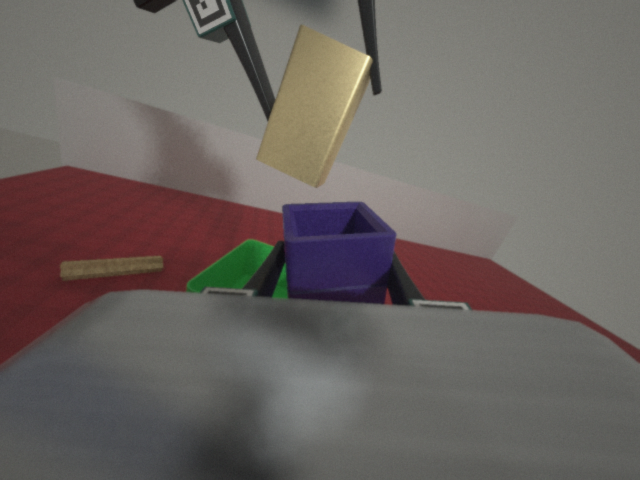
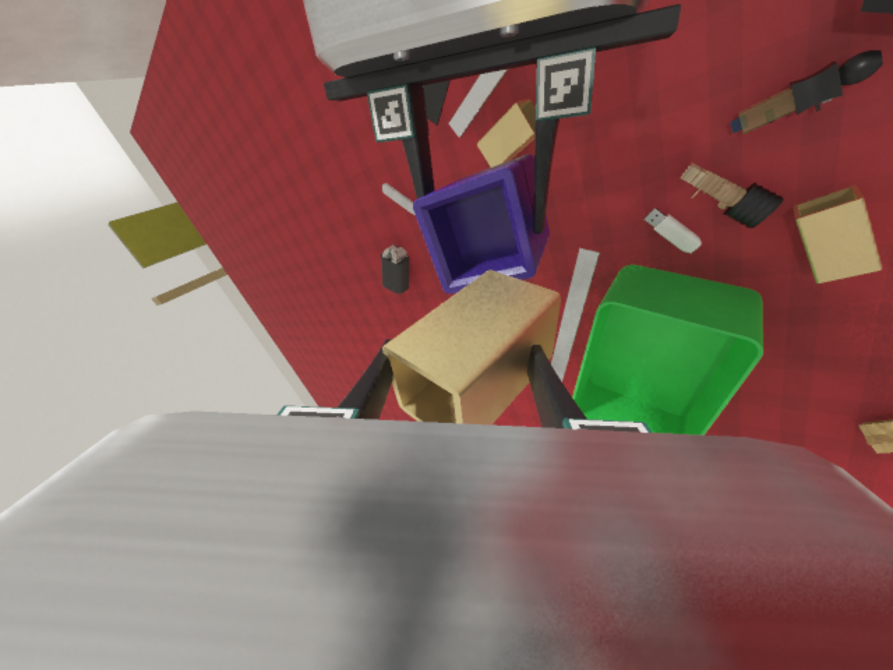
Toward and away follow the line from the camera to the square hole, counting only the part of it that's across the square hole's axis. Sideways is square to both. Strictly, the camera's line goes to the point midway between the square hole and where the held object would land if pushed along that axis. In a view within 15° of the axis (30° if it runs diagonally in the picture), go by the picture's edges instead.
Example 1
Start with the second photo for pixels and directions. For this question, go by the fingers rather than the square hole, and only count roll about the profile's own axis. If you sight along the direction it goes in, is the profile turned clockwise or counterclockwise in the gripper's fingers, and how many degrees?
Counterclockwise, 6 degrees
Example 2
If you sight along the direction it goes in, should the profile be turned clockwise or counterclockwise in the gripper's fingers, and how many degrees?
Clockwise, 6 degrees
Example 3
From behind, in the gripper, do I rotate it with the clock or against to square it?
with
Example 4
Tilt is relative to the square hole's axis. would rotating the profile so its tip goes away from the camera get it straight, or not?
yes
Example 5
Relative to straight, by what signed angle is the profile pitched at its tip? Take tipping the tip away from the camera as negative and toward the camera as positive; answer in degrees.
+18°
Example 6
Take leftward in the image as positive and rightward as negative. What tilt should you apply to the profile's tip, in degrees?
16°
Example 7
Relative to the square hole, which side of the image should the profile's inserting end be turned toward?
Left
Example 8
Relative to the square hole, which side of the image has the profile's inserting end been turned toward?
Right
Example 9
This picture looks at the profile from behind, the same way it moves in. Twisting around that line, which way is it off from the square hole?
Clockwise.
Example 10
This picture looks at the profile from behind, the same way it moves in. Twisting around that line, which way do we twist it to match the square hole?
Counterclockwise.
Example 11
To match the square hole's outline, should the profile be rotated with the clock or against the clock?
against
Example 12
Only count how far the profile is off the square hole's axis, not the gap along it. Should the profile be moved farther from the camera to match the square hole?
No
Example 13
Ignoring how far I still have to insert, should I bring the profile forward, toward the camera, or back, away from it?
I should bring it forward.
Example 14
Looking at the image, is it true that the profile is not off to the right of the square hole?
No
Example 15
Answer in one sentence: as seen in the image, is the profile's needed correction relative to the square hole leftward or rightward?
Its needed correction is leftward.
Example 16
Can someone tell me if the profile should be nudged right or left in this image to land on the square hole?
It should be nudged left.
